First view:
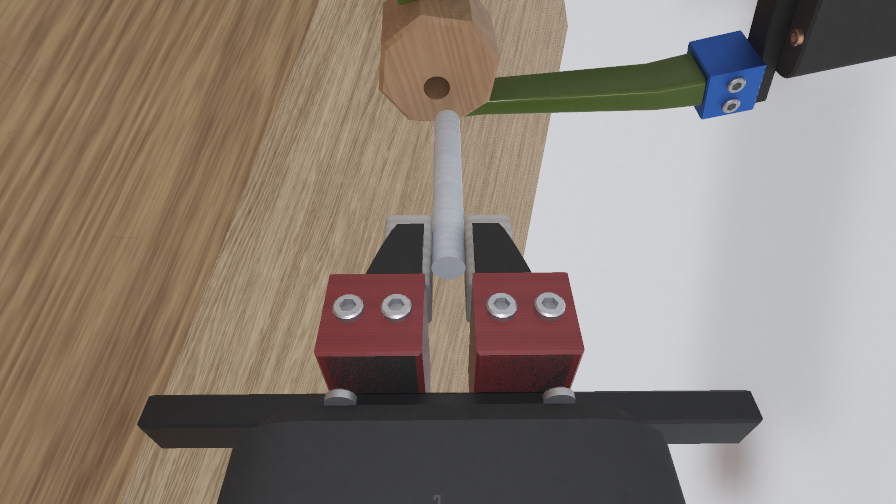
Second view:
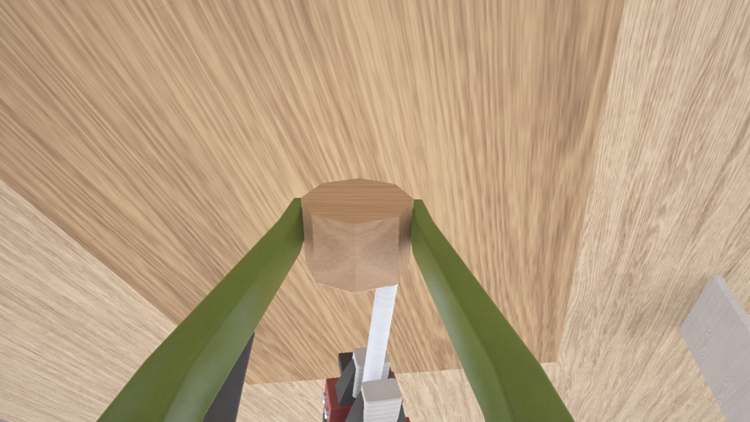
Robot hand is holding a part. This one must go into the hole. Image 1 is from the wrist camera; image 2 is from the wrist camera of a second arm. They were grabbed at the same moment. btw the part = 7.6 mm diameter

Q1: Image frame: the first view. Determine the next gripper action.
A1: Tilt the part's rear end 2 degrees to the right and 6 degrees further from the camera, pivoting on its leading end. Shift the part 2.4 mm to the left and 7.1 mm nearer to the camera. Then guide it straight in.
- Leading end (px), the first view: (447, 121)
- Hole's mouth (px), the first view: (436, 88)
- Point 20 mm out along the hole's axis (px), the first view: (439, 131)
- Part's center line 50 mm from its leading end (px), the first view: (448, 239)
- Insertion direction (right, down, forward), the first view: [-0.05, -0.79, 0.61]
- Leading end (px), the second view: (387, 279)
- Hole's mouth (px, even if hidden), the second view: (367, 262)
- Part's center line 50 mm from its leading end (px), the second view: (372, 376)
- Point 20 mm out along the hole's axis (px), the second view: (367, 307)
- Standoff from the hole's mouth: 6.7 mm
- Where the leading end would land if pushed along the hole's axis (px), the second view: (388, 264)
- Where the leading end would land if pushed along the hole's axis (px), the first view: (446, 107)
